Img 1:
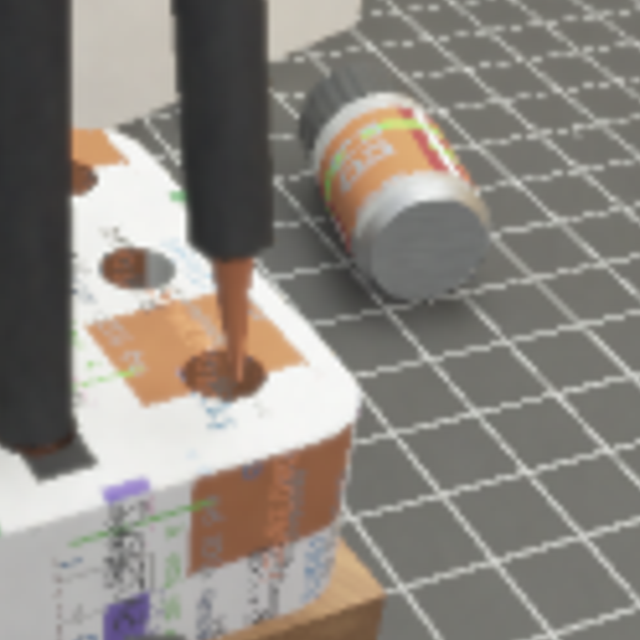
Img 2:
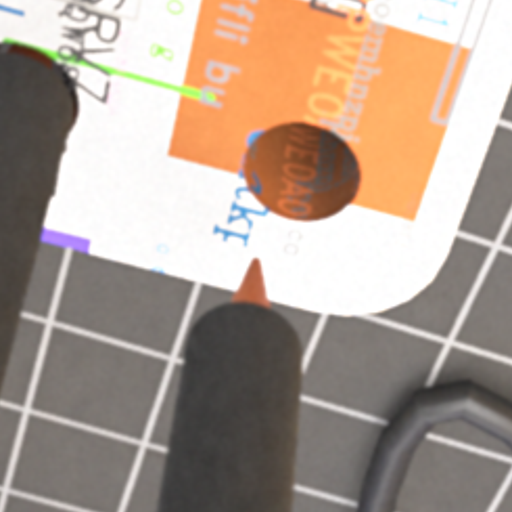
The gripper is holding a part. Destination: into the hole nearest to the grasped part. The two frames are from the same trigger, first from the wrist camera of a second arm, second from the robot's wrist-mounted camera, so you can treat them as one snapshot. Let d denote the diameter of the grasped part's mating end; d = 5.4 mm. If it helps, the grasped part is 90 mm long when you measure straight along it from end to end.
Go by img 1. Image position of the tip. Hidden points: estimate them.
(237, 379)
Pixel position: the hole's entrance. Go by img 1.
(224, 375)
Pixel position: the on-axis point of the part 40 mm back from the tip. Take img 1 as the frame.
(219, 18)
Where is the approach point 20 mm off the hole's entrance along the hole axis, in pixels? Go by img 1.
(235, 230)
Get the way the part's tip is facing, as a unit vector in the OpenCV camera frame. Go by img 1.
[0.04, 0.84, 0.53]
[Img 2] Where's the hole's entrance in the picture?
(302, 173)
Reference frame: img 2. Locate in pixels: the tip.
(256, 261)
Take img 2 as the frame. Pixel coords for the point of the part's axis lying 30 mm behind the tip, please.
(233, 441)
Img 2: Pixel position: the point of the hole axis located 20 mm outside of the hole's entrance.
(281, 325)
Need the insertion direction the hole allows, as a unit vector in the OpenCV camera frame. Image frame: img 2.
[0.04, -0.79, 0.62]
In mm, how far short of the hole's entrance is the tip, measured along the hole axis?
4.8 mm
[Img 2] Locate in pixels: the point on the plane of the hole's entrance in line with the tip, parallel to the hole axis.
(261, 227)
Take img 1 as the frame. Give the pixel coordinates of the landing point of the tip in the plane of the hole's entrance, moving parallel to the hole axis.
(234, 411)
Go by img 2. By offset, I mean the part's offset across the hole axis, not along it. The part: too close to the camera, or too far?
Too far
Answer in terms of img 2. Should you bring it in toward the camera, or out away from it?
In toward the camera
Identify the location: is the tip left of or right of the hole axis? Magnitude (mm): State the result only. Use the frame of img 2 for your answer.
Left, 2.9 mm
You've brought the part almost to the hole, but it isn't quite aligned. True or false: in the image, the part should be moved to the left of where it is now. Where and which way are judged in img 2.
False
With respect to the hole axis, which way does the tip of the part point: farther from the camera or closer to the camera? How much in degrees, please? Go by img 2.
Farther, 13°
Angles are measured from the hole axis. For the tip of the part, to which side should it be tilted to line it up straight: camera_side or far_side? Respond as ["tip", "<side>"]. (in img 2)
["tip", "camera_side"]
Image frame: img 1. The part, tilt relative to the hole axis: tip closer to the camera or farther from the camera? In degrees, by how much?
Closer, 11°
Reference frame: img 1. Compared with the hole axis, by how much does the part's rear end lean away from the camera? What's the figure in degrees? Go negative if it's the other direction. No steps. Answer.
11
